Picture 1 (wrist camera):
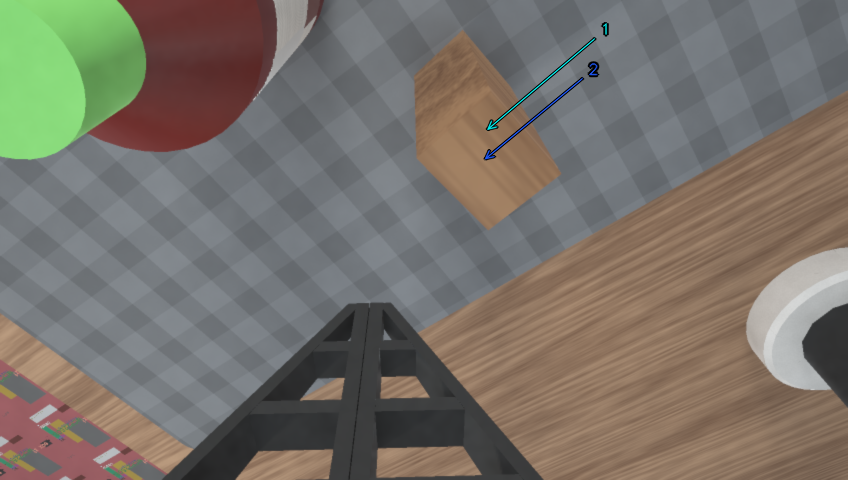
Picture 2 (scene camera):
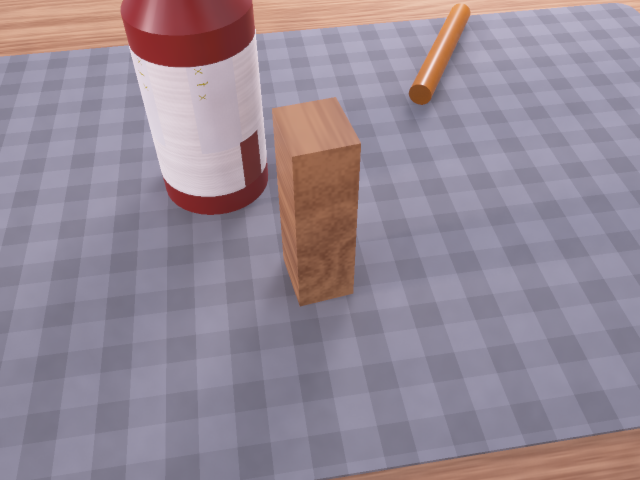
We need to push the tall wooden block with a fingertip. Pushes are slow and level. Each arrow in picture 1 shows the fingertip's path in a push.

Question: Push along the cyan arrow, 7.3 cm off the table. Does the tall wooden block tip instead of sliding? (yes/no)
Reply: yes
